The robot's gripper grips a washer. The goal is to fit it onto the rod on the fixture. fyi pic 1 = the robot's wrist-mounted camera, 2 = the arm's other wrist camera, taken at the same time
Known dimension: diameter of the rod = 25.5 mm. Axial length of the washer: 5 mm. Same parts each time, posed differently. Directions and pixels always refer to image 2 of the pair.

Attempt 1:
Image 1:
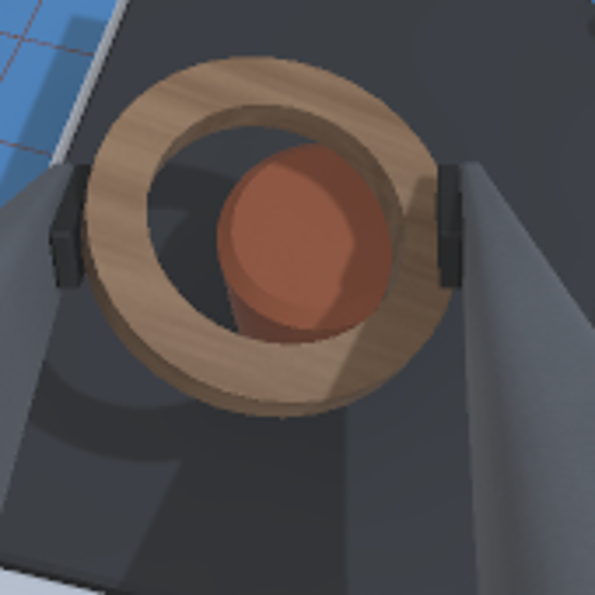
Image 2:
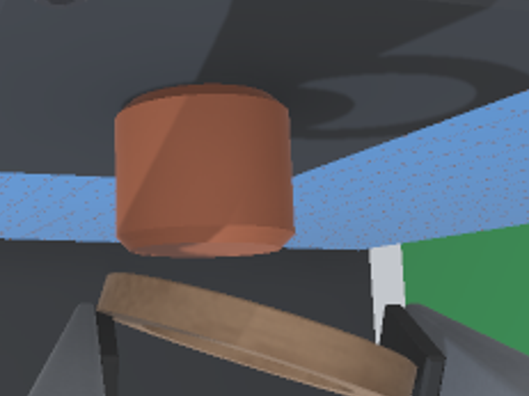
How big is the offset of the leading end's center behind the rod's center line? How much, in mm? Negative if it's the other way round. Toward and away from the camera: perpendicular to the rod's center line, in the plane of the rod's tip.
-5.7

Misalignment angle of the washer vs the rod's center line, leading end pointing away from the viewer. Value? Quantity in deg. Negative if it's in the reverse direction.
+4
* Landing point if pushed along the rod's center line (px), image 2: (250, 245)

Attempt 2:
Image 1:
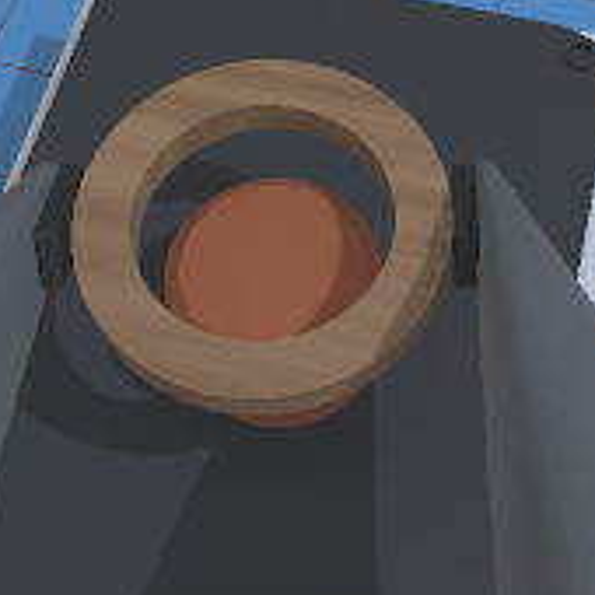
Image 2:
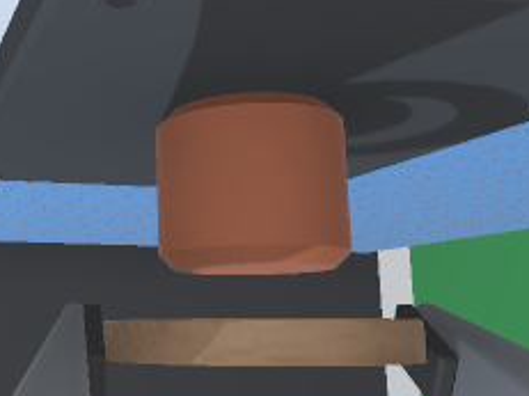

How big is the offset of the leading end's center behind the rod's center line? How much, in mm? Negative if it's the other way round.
0.0

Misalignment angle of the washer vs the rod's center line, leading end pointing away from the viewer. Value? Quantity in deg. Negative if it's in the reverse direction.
0
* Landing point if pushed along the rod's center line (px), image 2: (253, 269)
